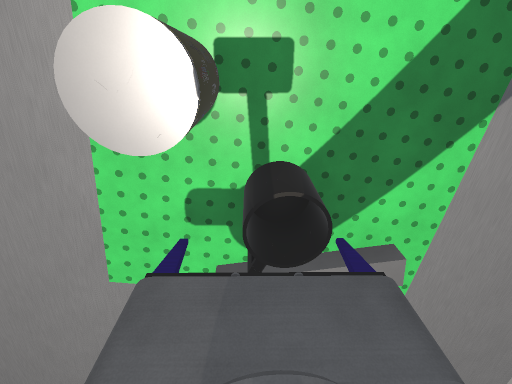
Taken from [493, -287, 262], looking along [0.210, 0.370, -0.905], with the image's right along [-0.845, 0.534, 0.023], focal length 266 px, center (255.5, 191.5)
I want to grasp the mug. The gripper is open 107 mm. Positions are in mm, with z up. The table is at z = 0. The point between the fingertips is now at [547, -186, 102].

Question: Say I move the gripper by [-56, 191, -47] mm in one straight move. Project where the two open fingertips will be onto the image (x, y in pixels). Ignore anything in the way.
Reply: [346, 312] and [442, 311]

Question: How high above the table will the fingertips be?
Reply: 56 mm

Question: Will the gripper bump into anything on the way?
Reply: No.

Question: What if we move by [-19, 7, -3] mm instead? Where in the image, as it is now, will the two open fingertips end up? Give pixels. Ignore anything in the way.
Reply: [215, 233] and [361, 233]

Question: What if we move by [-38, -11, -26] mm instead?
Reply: [226, 187] and [364, 188]
